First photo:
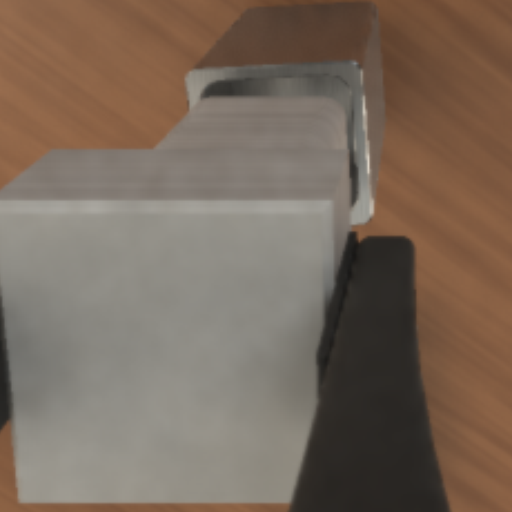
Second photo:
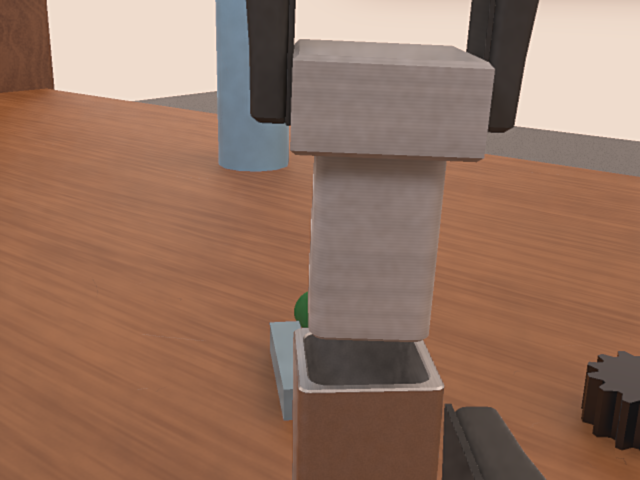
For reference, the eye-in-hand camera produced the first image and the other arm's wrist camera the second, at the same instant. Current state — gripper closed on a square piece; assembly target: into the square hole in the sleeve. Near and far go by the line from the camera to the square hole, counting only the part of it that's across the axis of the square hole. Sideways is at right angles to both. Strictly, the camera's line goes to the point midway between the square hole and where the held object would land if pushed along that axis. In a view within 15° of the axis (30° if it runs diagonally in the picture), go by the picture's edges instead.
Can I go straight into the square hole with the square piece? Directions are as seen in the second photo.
No. Roll the square piece 3 deg anticlockwise, as seen from its rear end. Then guide it straight in.
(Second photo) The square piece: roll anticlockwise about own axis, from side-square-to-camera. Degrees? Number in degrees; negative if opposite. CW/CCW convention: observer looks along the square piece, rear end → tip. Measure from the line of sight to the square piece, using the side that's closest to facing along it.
6
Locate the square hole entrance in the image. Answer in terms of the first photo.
x=280, y=149
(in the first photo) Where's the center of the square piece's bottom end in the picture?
x=271, y=169
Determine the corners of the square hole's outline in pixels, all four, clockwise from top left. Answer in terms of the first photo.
x=198, y=83, x=348, y=74, x=359, y=213, x=214, y=221
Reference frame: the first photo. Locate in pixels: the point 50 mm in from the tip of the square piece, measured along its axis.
x=184, y=331
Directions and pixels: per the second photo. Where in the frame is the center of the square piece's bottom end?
x=365, y=316
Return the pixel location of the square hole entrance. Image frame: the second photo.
x=363, y=355
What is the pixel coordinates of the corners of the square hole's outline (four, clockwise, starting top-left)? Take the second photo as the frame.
x=303, y=331, x=409, y=330, x=432, y=382, x=310, y=384
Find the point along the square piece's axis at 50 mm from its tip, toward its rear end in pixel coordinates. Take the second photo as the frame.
x=382, y=81
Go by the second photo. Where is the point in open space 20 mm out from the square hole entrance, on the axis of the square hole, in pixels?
x=367, y=270
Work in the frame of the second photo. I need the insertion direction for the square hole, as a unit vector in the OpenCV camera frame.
[-0.02, 0.95, 0.31]
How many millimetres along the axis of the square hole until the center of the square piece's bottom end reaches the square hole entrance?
9 mm
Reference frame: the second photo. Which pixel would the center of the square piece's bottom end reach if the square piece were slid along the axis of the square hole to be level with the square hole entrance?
x=363, y=355
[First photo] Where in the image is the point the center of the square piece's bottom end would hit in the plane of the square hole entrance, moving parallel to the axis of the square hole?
x=280, y=148
